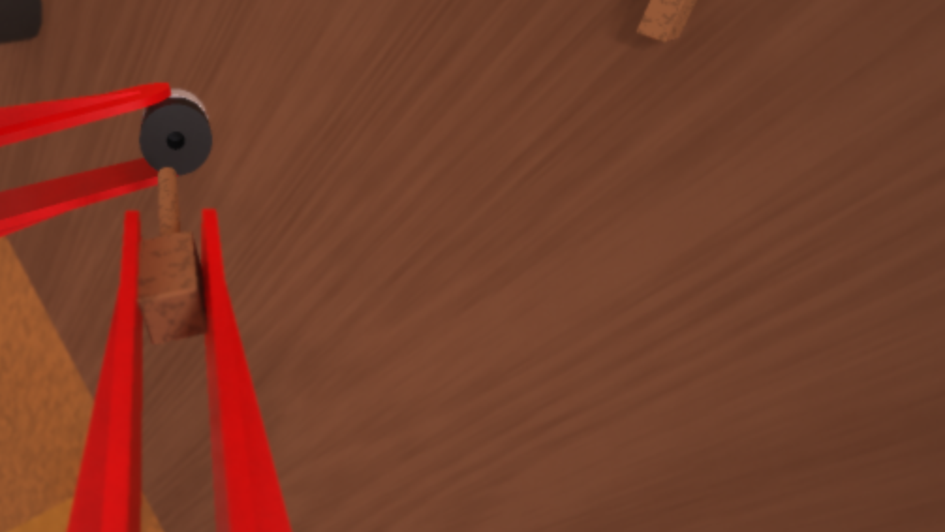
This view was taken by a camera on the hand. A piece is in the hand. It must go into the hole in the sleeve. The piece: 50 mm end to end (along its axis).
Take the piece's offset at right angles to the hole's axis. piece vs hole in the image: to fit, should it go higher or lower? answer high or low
high
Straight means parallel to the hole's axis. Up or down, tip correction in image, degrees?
Down 12°
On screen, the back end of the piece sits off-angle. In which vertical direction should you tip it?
Up
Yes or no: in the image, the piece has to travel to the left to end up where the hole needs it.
No
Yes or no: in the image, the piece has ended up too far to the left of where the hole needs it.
Yes
